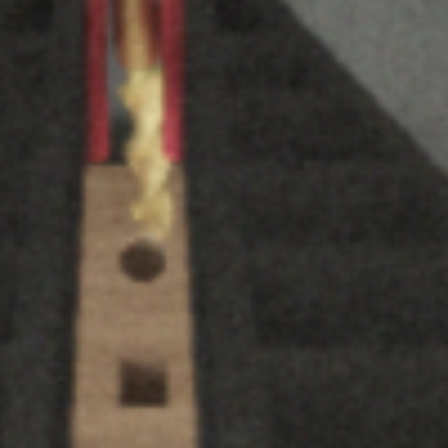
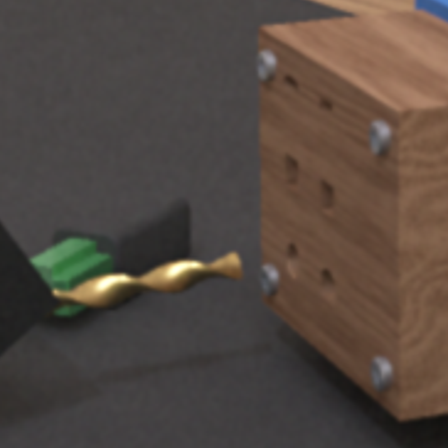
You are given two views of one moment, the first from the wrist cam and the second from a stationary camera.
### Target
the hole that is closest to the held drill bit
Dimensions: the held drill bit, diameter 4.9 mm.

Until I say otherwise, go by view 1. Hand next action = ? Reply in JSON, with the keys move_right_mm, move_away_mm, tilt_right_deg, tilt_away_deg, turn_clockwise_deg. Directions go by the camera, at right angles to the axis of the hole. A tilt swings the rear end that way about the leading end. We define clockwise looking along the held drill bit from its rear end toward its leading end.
{"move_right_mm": -0.9, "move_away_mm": 0.0, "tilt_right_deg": 3, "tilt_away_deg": -2, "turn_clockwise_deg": 0}
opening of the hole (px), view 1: [143, 258]
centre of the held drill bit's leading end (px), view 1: [151, 222]
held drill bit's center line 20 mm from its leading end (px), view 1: [144, 132]
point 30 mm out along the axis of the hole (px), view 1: [144, 134]
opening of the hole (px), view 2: [293, 260]
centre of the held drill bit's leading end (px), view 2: [238, 266]
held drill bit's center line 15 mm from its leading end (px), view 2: [152, 282]
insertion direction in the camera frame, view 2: [0.91, -0.06, 0.40]
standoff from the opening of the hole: 9.3 mm
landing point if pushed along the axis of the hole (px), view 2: [291, 258]
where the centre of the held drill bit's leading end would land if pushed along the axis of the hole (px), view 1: [151, 258]
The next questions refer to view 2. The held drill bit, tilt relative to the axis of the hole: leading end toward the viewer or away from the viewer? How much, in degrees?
2° away
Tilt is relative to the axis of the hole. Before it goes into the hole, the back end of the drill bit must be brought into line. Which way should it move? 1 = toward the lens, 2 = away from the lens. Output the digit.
2
